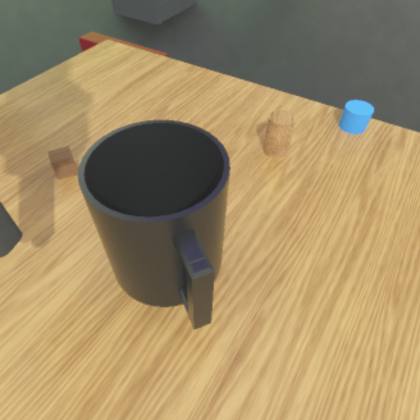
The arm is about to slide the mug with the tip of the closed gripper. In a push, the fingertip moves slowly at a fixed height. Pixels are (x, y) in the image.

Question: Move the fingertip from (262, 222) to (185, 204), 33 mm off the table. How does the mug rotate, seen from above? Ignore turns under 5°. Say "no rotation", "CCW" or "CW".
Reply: CCW
